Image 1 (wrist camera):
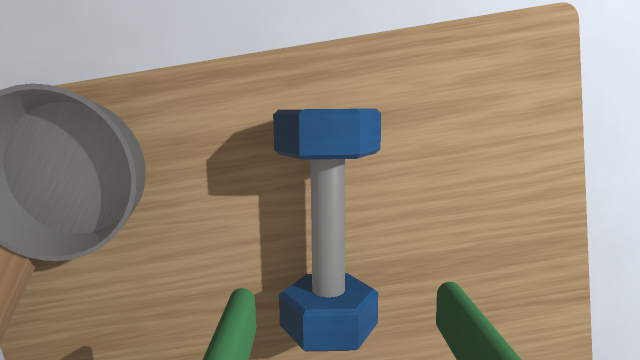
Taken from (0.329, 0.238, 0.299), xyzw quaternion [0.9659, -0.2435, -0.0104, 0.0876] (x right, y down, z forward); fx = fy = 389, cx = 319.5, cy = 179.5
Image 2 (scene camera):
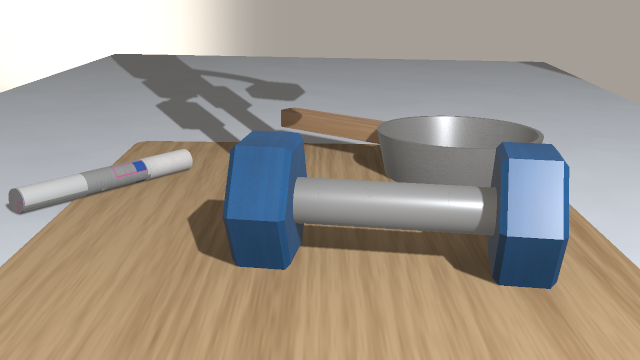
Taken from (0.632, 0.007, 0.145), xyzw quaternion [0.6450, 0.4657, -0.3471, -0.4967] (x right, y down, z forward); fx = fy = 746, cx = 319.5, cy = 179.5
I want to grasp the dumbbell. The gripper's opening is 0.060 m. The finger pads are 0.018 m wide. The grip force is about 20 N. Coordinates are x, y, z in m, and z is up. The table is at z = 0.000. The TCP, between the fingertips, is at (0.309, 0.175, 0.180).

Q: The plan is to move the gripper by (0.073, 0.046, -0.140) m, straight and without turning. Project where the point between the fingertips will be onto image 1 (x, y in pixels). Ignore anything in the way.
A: (393, 96)

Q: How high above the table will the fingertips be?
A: 0.040 m

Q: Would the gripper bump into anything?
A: Yes.

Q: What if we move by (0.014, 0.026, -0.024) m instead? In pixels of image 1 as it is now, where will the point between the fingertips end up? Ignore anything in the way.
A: (341, 206)

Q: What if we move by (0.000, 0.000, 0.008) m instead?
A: (348, 322)

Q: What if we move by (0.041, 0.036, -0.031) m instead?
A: (389, 148)
